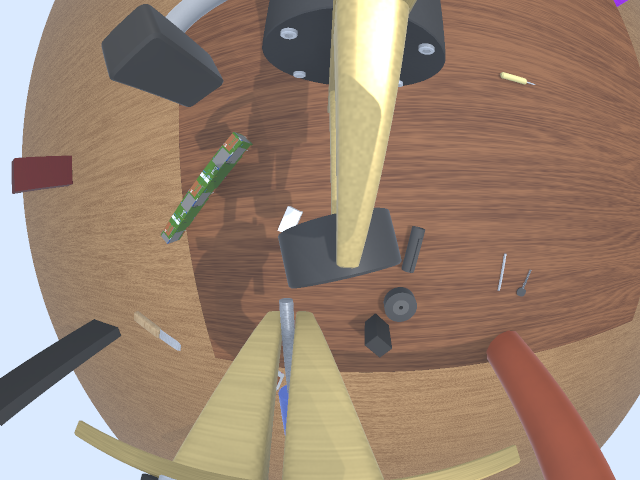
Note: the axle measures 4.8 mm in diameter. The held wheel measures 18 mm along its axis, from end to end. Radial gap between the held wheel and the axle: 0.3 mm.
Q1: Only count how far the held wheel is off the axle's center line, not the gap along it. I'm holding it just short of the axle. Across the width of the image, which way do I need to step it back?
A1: To the left.
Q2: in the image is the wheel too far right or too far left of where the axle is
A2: too far right
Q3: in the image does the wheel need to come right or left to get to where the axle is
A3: left
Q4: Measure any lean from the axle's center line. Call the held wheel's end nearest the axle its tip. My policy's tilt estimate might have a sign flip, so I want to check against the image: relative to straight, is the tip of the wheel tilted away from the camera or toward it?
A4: The tip is tilted toward the camera.
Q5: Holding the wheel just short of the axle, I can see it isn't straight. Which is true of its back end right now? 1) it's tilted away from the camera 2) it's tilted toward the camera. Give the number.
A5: 1
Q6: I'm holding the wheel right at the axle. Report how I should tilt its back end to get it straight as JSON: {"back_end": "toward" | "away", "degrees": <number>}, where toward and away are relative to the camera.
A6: {"back_end": "toward", "degrees": 15}
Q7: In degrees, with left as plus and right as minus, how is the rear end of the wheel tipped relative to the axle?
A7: +11°
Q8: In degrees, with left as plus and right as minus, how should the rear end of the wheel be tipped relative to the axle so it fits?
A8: -11°
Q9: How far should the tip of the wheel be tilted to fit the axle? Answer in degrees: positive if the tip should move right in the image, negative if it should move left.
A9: -11°
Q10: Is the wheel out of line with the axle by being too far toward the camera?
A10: No
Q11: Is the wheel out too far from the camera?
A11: Yes
